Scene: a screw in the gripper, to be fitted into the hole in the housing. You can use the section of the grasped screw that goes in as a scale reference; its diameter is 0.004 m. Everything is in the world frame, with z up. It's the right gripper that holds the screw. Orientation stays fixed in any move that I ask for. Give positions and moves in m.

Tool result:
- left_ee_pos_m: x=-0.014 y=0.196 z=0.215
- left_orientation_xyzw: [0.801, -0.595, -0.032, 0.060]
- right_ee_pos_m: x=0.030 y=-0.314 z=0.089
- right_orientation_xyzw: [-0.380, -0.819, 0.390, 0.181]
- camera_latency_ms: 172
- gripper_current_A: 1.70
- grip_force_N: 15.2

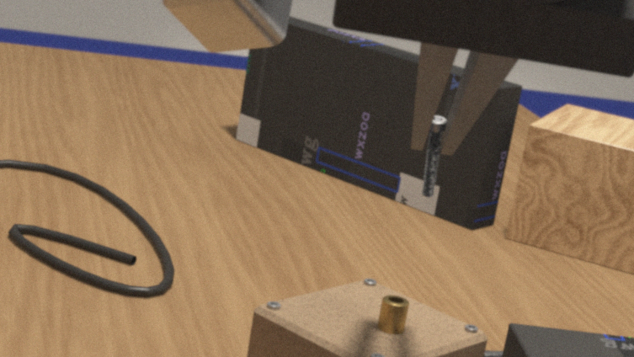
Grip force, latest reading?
15.2 N
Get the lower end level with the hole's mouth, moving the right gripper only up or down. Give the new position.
x=0.030 y=-0.314 z=0.054
